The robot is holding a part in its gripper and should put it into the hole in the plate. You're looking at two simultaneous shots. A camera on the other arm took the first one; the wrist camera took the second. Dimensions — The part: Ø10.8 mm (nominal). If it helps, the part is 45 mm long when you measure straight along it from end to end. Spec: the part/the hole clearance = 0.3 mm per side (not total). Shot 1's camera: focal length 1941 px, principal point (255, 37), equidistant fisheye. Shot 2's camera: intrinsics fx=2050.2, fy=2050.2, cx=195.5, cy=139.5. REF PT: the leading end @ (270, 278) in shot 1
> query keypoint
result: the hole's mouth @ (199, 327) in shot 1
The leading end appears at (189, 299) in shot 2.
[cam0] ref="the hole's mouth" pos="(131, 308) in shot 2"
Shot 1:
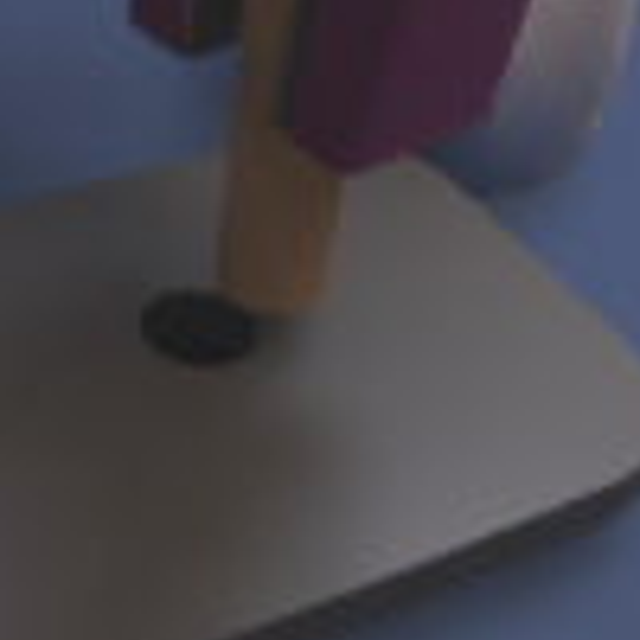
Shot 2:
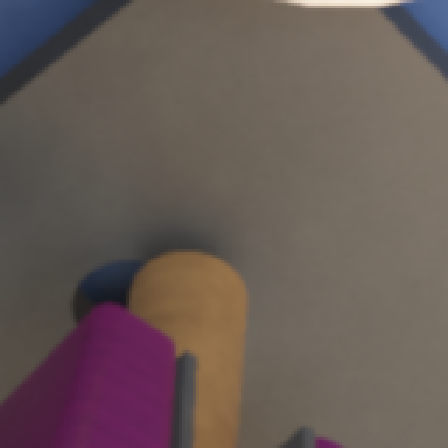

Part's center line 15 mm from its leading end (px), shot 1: (287, 147)
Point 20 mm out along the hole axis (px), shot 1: (226, 154)
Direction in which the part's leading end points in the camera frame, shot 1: [-0.10, 0.85, 0.51]
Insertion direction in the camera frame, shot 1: [-0.14, 0.85, 0.51]
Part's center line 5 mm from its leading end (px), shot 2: (185, 333)
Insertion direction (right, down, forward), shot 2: [0.02, -0.55, 0.84]
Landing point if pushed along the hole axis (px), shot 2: (190, 272)
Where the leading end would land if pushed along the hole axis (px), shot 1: (264, 312)
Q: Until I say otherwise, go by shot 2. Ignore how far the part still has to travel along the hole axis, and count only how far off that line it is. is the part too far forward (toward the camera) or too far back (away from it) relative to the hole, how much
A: too far forward, 5 mm
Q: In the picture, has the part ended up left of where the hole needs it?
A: No
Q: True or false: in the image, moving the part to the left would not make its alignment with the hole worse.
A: True
